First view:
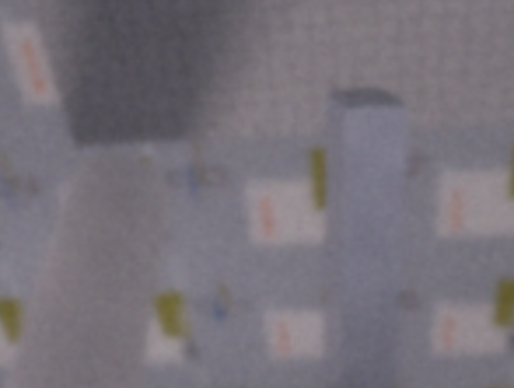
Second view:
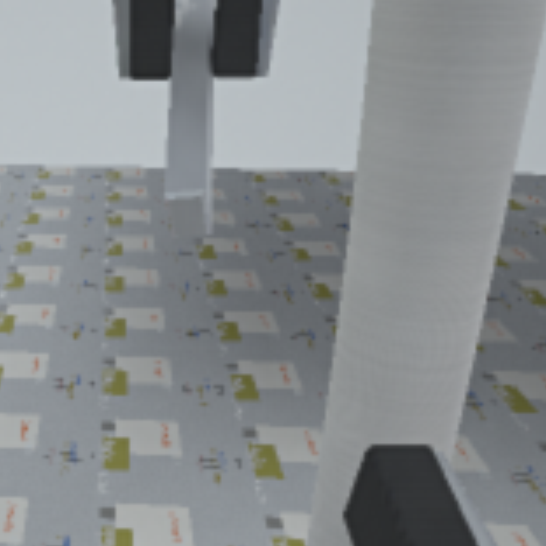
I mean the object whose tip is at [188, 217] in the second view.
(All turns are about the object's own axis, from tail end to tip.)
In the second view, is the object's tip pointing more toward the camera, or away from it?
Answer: Toward

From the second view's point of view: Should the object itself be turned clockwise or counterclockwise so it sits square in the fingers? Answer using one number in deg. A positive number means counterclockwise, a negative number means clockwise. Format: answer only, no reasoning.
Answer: -8.0
